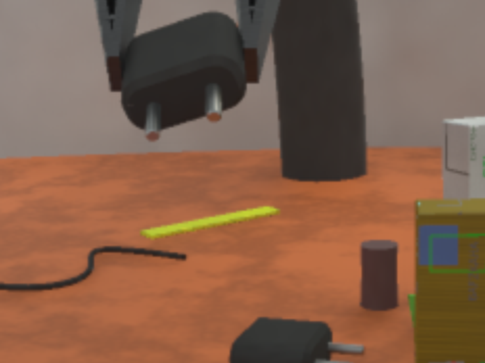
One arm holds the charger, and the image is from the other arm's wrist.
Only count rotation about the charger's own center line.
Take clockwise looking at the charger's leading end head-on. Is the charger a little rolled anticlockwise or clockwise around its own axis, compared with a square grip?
anticlockwise

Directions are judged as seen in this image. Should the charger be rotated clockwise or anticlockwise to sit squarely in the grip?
clockwise

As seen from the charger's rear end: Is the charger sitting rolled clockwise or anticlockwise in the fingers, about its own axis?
clockwise
